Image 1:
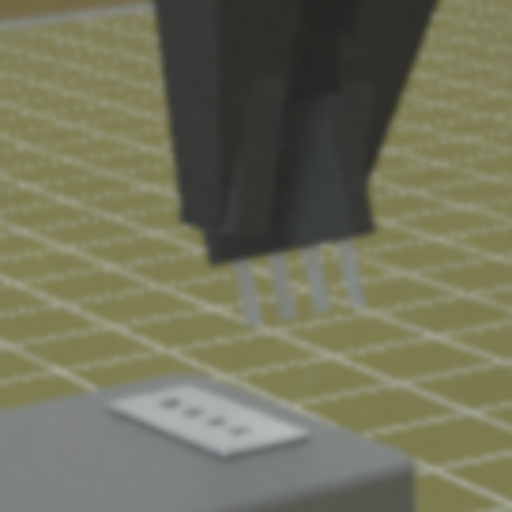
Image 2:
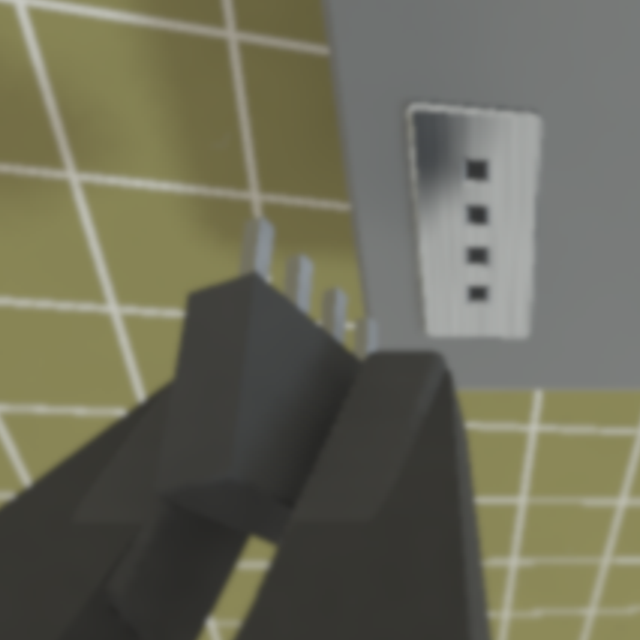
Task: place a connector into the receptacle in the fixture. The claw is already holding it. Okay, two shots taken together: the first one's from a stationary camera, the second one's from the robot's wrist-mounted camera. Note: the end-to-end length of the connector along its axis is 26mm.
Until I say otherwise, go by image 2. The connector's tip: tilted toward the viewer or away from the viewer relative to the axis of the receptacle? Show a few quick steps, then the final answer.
Tip at (317, 277)
20 mm back along its center line: (303, 465)
If it were straight, that would be at (285, 425)
The difference has a component of 45.6 px away from the viewer
At about 8.67 px/mm, that's 45.6 / 8.67 = 5.3 mm
Its back end leans asin(5.3 / 20) = 15° that way, so its tip points toward the viewer
=> Toward
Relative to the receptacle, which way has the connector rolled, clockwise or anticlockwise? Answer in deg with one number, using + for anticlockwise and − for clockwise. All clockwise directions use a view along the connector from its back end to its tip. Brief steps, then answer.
Across its tip, its midline runs from (310, 279) to (324, 275)
Matched to the receptacle, that would run from (309, 277) to (326, 277)
So it's rolled about 27° anticlockwise
=> 27
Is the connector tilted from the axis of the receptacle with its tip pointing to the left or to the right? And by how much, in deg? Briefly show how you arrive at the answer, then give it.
Tip at (317, 277)
20 mm back along its center line: (303, 465)
If it were straight, that would be at (285, 425)
The difference has a component of 16.3 px to the right
At about 13.86 px/mm, that's 16.3 / 13.86 = 1.2 mm
Its back end leans asin(1.2 / 20) = 3° that way, so its tip points to the left
=> 3° left
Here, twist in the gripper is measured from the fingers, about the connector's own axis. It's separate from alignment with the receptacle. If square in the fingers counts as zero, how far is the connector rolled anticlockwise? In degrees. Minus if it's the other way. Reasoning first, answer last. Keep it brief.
Across its tip, its midline runs from (310, 279) to (324, 275)
Square in the fingers, that would run from (309, 278) to (326, 276)
So it's rolled about 15° anticlockwise
=> 15
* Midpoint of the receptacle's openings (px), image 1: (205, 416)
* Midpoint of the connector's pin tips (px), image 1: (306, 315)
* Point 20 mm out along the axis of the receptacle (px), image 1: (198, 260)
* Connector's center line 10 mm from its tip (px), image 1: (289, 237)
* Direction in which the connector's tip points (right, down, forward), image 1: [0.21, 0.98, 0.01]
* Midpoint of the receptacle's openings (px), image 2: (477, 237)
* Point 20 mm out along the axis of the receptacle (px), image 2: (480, 354)
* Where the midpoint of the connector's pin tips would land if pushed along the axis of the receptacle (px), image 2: (330, 219)
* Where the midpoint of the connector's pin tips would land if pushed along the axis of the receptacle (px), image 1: (309, 396)
